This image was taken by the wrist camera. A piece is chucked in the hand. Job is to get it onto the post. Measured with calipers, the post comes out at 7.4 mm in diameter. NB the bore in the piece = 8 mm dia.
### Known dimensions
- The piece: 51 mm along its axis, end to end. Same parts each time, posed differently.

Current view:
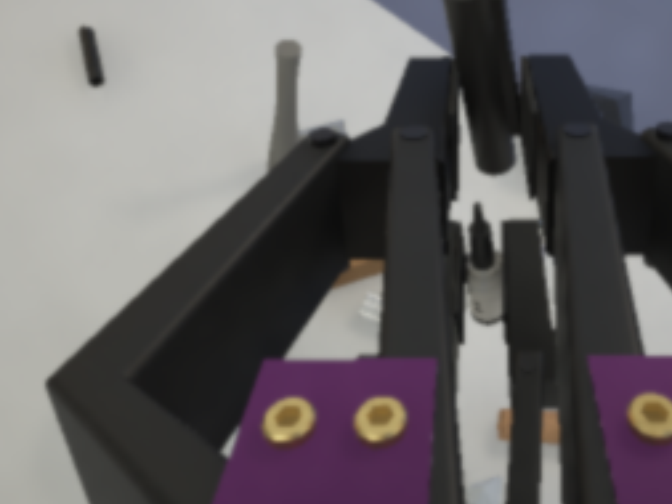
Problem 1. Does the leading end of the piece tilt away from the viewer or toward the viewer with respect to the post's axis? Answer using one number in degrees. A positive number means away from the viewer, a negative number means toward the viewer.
-2
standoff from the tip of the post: 20.1 mm

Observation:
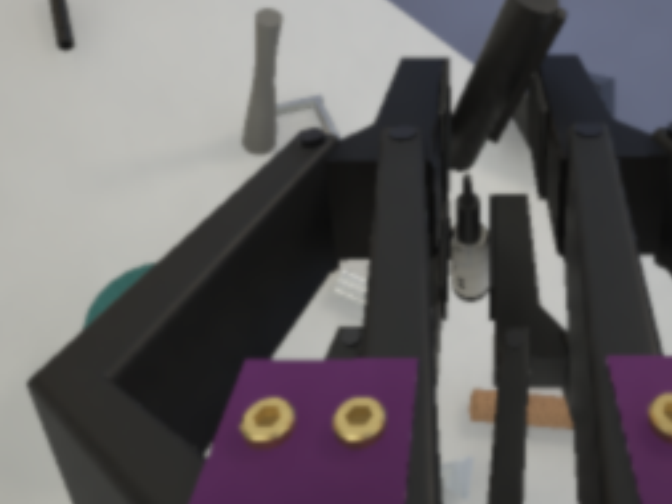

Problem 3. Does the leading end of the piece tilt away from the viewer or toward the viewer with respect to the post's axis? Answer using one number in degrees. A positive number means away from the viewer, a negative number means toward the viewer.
1
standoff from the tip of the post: 11.4 mm

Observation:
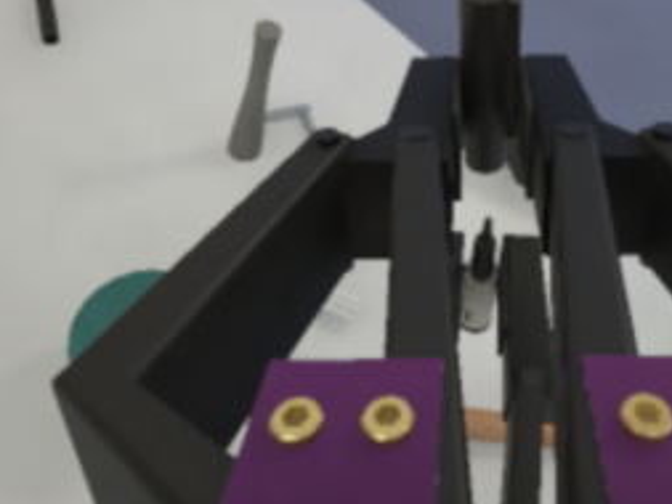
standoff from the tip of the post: 25.3 mm

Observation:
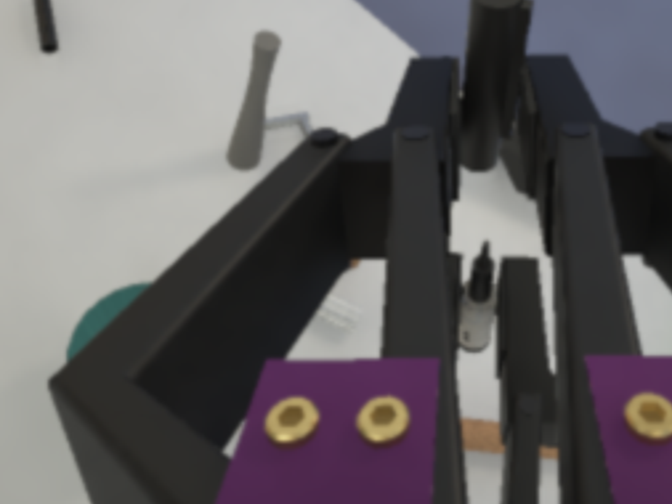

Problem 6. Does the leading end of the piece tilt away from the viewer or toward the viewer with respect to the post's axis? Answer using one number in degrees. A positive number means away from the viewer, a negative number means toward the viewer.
1
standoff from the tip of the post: 29.7 mm

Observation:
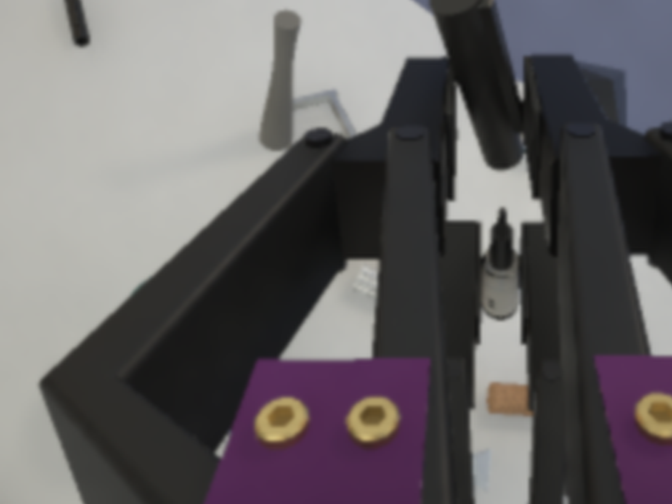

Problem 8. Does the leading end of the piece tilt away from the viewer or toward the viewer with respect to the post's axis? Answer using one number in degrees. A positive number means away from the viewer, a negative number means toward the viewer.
1
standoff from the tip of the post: 21.1 mm

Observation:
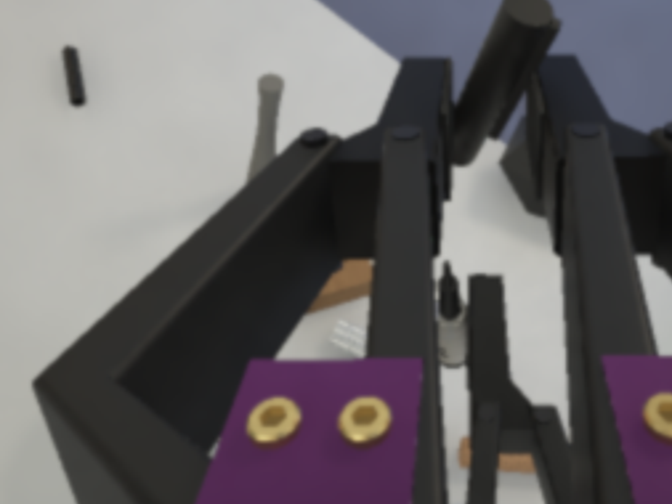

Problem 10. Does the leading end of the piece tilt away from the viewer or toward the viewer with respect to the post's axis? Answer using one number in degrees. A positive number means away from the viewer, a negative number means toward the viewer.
10
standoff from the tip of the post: 46.5 mm

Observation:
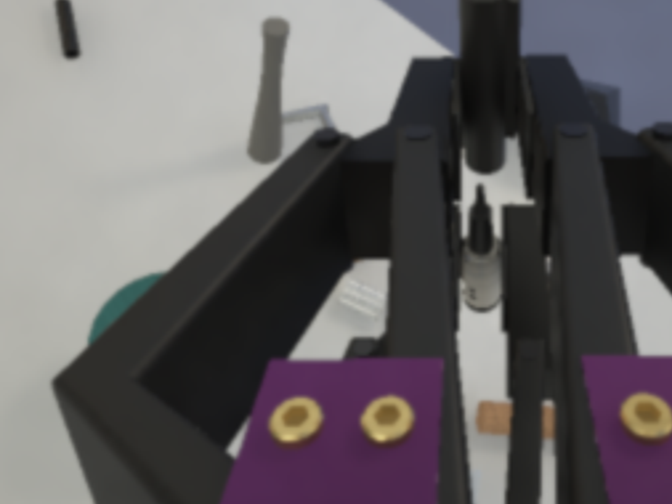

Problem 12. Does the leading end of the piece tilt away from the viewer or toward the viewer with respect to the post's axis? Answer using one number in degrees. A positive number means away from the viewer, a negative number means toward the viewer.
0
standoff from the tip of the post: 11.2 mm

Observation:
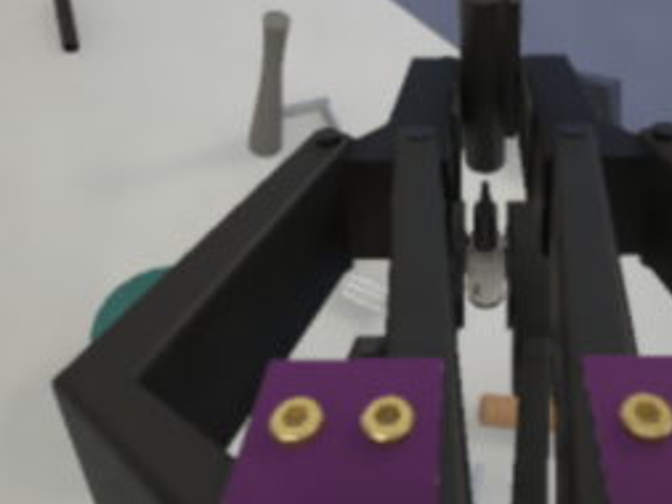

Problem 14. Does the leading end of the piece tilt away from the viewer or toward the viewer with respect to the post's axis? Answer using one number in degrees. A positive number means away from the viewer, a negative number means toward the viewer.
0
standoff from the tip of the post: 9.6 mm
